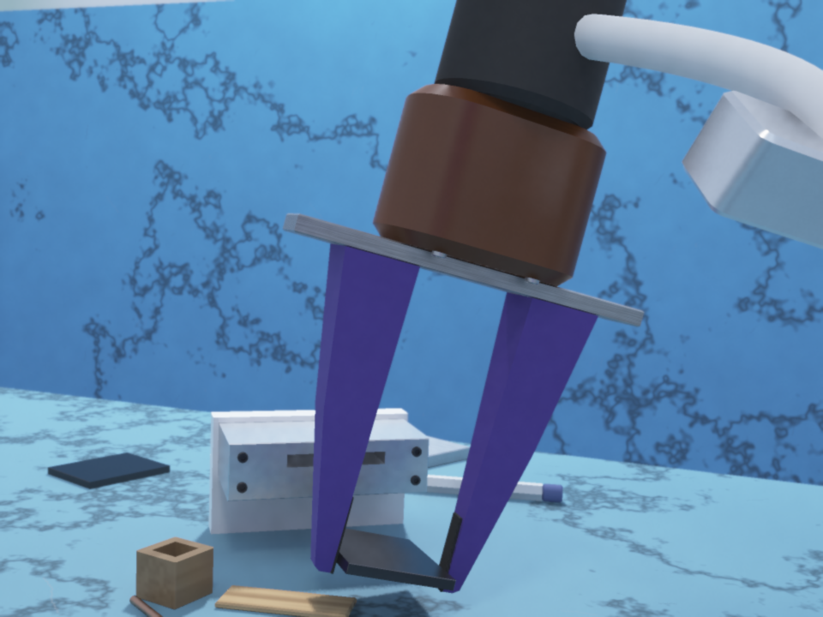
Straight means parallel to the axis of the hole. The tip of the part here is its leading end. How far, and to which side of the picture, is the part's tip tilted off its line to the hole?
2.6° to the left
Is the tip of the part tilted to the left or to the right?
The tip is tilted to the left.
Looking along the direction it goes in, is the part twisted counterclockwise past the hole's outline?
No.
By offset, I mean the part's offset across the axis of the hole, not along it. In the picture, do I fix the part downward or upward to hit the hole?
Fix it upward in the picture.
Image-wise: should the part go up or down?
Up
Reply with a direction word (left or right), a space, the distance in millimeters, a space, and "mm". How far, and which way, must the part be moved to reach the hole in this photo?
left 2.7 mm
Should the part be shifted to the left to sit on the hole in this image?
Yes
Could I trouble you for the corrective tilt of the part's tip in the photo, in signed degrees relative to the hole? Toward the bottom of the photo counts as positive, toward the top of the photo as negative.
-1.9°
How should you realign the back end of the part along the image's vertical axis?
Tilt it down
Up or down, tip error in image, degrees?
Down 1.9°
